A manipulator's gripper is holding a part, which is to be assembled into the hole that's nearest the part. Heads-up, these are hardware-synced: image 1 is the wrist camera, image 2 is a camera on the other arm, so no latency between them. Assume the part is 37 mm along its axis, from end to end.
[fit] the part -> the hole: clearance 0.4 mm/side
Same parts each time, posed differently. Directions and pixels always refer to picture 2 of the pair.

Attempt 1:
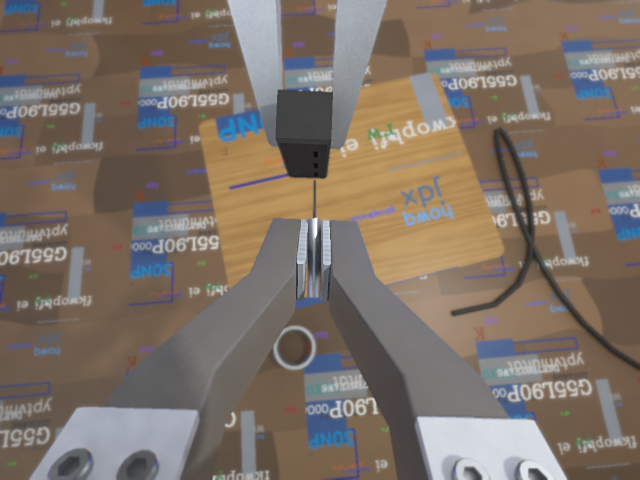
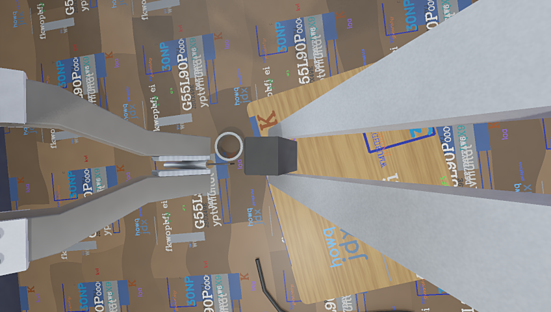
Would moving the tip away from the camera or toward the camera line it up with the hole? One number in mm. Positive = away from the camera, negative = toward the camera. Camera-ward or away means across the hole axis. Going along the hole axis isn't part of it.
+1.1
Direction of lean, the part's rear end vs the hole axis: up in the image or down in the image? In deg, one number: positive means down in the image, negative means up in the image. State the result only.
+2
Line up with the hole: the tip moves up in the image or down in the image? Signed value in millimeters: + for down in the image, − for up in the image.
-0.1
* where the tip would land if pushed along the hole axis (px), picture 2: [250, 163]

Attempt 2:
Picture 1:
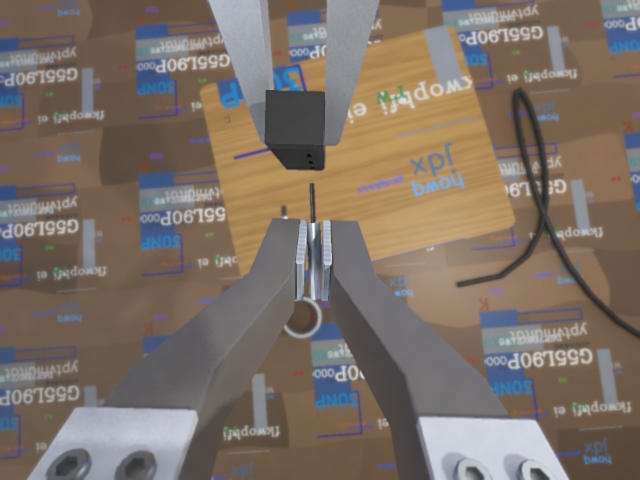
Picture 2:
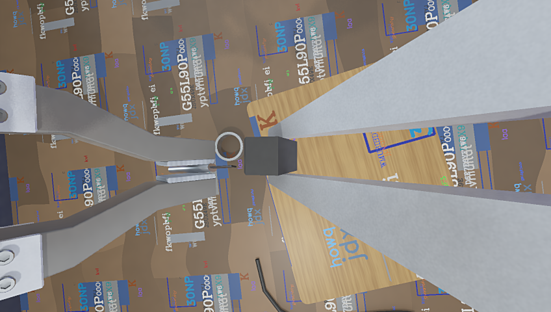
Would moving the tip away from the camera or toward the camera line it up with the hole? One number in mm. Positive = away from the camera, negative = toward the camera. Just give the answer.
+1.1
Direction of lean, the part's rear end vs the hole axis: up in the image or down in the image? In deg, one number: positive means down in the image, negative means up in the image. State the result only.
+4
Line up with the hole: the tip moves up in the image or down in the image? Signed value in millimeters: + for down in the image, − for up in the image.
-1.3
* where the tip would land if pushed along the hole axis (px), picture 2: [250, 166]
